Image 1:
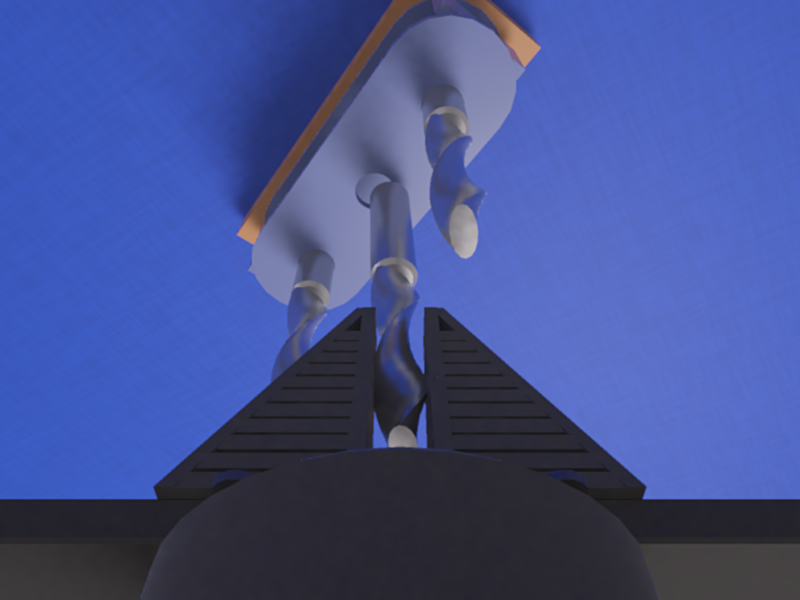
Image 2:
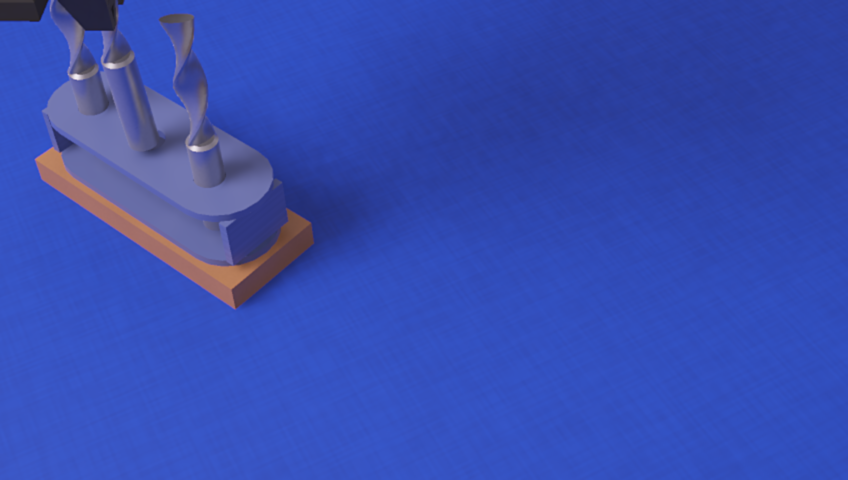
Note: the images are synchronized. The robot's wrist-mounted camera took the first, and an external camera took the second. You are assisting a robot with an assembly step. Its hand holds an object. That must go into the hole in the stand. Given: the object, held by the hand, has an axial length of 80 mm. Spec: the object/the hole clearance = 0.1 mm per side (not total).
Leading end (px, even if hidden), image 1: (389, 197)
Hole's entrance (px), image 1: (374, 191)
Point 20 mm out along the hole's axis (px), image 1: (372, 230)
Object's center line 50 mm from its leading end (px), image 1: (396, 322)
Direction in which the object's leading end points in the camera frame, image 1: [-0.04, -0.60, 0.80]
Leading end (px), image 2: (144, 142)
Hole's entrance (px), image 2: (149, 140)
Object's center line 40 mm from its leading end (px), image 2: (113, 44)
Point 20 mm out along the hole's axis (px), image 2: (137, 91)
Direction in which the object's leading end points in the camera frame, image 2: [0.06, 0.66, 0.75]
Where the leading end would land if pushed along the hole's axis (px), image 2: (146, 147)
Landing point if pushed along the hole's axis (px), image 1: (389, 193)
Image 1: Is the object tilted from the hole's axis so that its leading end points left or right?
Left
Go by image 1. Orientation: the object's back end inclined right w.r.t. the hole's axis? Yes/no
Yes
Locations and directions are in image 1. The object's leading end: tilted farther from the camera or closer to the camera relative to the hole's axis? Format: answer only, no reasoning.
Closer
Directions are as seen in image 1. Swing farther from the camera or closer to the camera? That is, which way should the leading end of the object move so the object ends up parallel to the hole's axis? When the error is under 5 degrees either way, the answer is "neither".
neither
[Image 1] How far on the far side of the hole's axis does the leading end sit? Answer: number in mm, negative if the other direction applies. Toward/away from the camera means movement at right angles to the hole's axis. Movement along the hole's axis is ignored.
0
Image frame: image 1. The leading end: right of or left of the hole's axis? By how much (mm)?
Right, 4 mm
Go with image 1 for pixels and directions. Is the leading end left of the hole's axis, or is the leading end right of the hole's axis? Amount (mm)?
Right, 4 mm
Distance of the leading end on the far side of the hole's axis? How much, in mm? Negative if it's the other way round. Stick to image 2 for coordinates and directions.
-3
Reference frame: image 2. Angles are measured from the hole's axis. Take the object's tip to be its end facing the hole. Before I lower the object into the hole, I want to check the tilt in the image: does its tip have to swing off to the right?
No
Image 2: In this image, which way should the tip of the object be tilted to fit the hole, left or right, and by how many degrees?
Left, 2 degrees
